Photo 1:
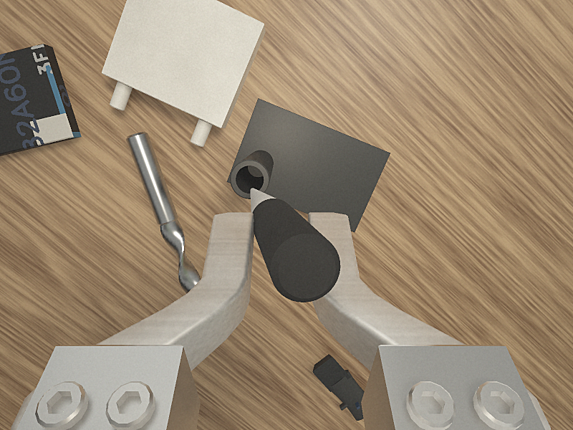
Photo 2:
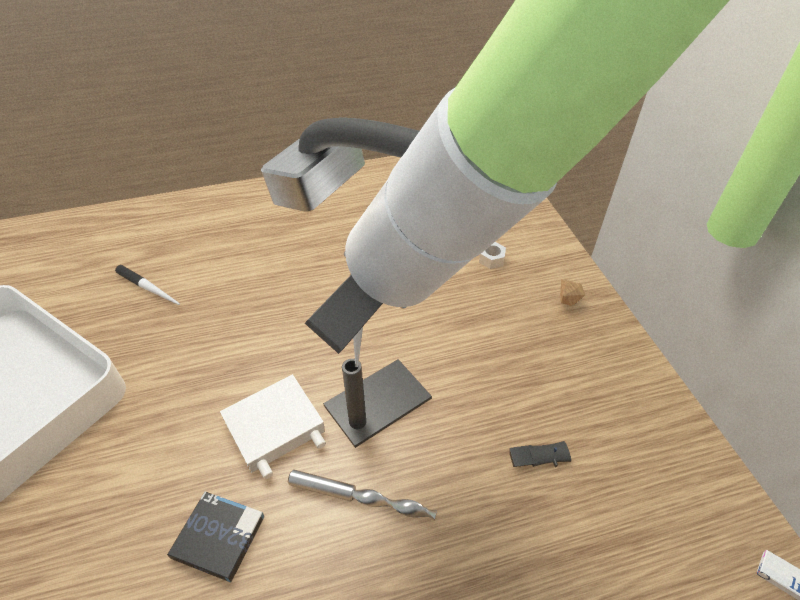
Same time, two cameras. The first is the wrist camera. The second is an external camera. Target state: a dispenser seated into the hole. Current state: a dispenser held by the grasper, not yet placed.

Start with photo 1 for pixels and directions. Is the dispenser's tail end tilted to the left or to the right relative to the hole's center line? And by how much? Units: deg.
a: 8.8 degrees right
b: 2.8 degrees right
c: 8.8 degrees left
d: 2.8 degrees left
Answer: a

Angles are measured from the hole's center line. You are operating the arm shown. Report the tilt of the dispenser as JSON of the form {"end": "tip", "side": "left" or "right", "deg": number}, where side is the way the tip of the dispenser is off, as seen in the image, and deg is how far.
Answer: {"end": "tip", "side": "left", "deg": 8.8}

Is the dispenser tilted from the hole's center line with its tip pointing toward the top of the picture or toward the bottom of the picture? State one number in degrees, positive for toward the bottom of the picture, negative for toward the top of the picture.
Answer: 1.1

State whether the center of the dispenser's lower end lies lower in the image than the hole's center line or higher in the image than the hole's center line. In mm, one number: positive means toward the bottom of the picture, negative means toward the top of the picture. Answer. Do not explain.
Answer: 3.9

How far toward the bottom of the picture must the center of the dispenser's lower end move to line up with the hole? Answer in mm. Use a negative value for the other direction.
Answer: -3.9
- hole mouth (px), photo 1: (249, 179)
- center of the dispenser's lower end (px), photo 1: (252, 190)
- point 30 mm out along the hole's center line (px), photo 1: (241, 191)
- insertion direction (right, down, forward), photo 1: [0.00, -0.20, 0.98]
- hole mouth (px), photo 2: (351, 366)
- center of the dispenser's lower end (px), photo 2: (356, 366)
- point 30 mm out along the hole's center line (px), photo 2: (348, 340)
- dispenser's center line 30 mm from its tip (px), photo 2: (357, 336)
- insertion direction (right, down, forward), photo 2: [0.00, 0.67, 0.74]
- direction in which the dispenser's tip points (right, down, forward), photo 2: [-0.07, 0.77, 0.64]
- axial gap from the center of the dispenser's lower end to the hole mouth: 1.4 mm
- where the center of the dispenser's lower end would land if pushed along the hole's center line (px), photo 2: (356, 367)
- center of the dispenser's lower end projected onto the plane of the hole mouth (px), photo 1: (253, 190)
